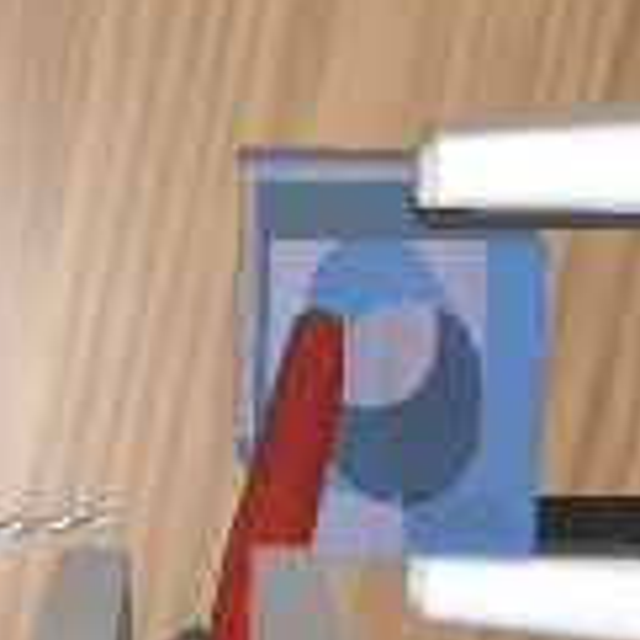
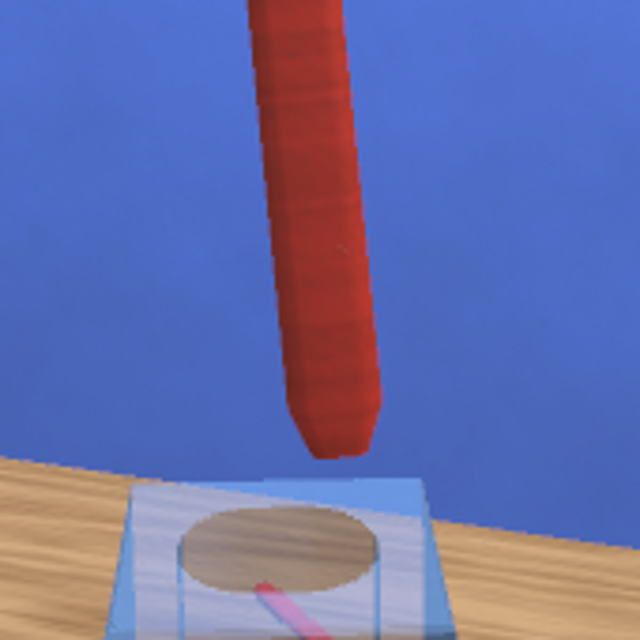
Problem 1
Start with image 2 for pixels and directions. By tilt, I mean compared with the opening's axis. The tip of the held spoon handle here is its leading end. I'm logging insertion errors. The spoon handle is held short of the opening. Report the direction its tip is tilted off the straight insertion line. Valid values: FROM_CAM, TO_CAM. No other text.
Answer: TO_CAM
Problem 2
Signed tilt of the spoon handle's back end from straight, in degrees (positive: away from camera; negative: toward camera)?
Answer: +7°
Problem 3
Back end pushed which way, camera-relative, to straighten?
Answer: Toward the camera.
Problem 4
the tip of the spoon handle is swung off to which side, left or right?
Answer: right
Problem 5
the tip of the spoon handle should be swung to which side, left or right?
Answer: left
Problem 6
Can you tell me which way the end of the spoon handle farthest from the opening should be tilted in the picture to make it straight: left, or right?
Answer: Right
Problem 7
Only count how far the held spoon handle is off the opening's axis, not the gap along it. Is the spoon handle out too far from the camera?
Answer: Yes
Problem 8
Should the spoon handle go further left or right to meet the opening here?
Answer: left
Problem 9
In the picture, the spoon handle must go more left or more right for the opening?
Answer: More left
